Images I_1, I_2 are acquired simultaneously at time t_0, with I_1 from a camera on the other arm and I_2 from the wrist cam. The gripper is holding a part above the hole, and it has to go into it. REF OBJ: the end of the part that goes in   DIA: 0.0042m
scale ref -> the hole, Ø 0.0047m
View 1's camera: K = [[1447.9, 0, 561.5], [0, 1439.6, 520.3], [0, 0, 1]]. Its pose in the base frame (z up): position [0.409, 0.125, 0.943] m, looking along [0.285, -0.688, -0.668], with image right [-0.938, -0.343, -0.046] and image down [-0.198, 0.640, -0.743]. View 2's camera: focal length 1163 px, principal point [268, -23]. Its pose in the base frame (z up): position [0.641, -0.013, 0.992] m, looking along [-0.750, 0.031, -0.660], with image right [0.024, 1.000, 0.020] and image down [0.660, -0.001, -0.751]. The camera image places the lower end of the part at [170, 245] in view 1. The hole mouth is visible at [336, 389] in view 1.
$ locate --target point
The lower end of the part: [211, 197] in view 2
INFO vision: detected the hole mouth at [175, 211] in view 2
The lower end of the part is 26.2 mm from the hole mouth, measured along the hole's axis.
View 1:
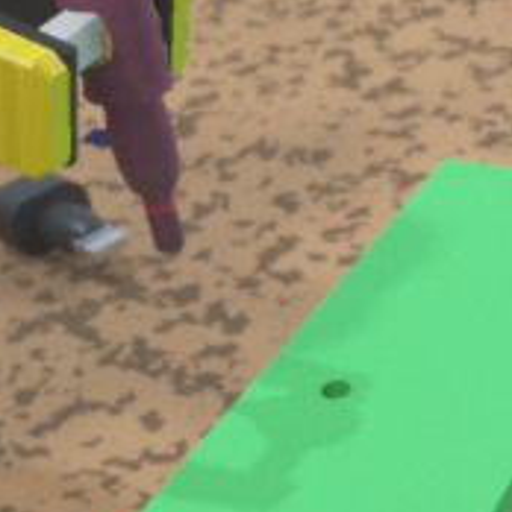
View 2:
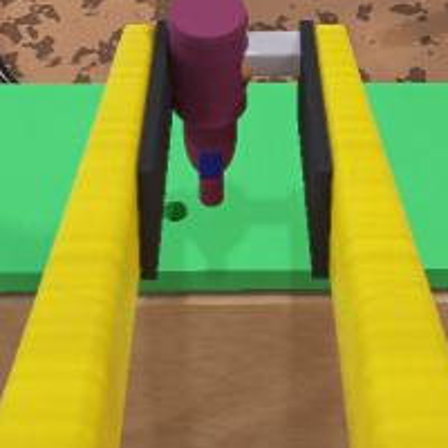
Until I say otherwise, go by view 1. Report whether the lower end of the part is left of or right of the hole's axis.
left
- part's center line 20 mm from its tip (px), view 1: [134, 110]
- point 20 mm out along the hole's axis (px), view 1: [314, 275]
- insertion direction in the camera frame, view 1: [0.05, 0.74, 0.67]
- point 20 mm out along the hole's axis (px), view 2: [171, 141]
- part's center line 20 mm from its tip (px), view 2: [209, 114]
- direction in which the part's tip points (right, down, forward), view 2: [-0.02, 0.75, 0.66]
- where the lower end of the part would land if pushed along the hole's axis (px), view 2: [213, 290]
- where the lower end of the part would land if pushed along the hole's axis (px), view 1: [210, 398]

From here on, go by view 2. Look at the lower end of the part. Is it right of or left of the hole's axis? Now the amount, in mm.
right, 6 mm

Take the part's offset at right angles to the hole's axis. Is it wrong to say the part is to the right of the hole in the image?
No
